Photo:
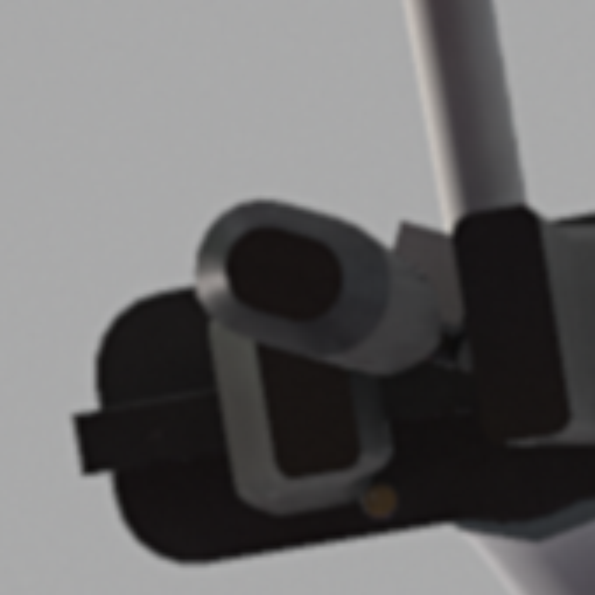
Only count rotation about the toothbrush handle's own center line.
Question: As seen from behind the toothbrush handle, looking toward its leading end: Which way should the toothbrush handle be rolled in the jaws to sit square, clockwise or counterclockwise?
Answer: Clockwise

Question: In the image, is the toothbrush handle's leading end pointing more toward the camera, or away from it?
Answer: Toward
